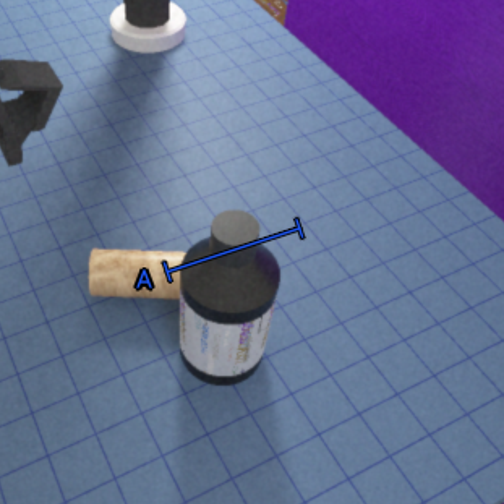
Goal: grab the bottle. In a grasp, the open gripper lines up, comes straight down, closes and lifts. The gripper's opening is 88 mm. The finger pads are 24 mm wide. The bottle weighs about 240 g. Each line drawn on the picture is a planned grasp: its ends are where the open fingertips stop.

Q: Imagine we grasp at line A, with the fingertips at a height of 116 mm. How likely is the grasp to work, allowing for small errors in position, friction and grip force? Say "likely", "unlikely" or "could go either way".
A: likely
